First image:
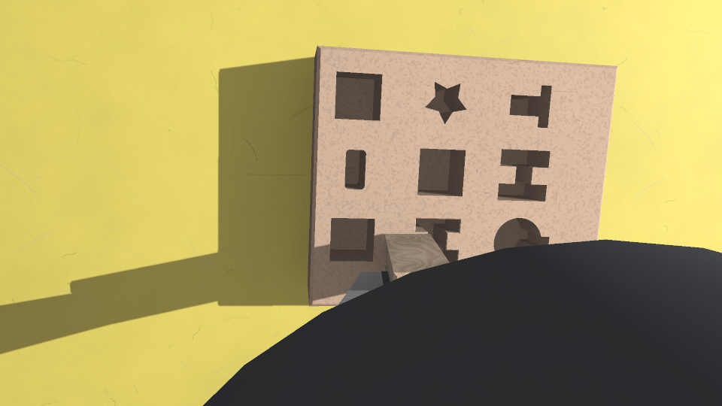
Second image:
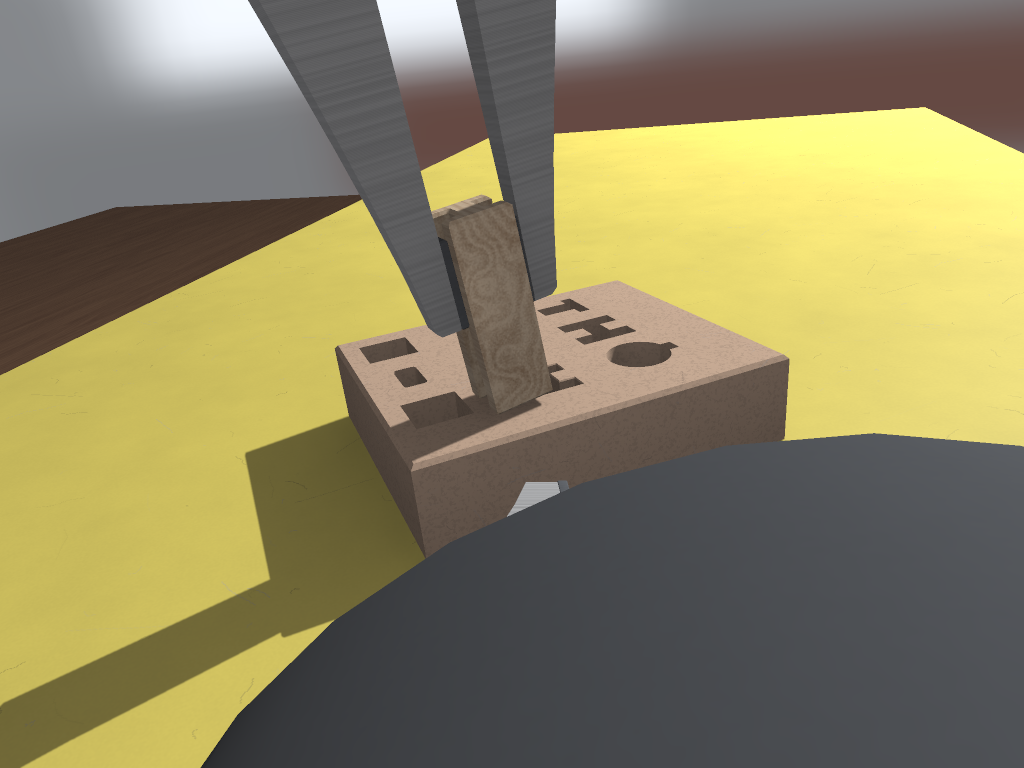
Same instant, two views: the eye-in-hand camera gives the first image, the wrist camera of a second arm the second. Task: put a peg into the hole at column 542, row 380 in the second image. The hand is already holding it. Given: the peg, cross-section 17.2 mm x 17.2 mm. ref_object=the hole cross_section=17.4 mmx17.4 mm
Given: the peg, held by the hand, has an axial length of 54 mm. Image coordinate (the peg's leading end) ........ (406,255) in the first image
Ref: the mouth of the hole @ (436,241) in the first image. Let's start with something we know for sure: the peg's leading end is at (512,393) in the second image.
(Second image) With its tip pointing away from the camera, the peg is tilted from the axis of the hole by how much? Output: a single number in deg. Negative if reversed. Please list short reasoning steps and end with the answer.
Tip at (512,393)
50 mm back along its center line: (470,222)
If it were straight, that would be at (493,216)
The difference has a component of 2.1 px toward the camera
At about 0.86 px/mm, that's 2.1 / 0.86 = 2.4 mm
Its rear end leans asin(2.4 / 50) = 3° that way, so its tip points away from the camera
So: 3
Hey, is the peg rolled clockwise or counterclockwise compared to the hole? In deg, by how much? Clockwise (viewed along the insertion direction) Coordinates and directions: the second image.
3° counterclockwise
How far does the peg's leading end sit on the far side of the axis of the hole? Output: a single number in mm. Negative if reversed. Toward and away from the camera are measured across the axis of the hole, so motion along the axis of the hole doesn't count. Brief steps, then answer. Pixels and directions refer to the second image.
The second image: tip at (512,393), hole at (542,380)
The first image: tip at (406,255), hole at (436,241)
Let g be the gap along the axis, d the offset away from the second image's camera, and s the offset to the right in the second image
s ≈ -8.9 mm
In the second image it looks -3.0 mm out along the axis: 0.91 g + 0.42 d + 0.01 s = -3.0
In the first image it looks 11.4 mm across the axis (down is positive): -0.97 d - 0.24 s = 11.4
Solving: g = 1.2 mm, d = -9.6 mm
So: -9.6
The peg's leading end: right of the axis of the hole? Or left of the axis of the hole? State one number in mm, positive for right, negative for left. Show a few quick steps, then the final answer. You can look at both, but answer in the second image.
Tip at (512,393), hole at (542,380)
Gap along the axis ≈ 1.2 mm
Pushed straight in, it lands at (512,397)
Its miss has a component of 31.0 px left
Scale that way ≈ 3.47 px/mm
Offset = 31.0 / 3.47 = 8.9 mm
So: -8.9
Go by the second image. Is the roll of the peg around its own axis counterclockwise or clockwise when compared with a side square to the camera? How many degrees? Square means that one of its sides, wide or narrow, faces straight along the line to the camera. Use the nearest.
20° counterclockwise
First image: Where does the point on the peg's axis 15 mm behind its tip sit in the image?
(410,265)
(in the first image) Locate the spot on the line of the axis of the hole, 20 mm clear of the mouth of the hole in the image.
(453,254)
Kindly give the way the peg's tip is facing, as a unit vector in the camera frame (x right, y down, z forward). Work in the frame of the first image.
[0.00, -0.14, 0.99]
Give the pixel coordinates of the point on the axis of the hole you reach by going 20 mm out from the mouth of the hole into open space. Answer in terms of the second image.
(536,316)
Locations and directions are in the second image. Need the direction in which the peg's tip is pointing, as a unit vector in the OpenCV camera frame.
[0.22, 0.87, 0.45]
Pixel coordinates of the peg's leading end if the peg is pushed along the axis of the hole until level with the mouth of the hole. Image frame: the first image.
(406,254)
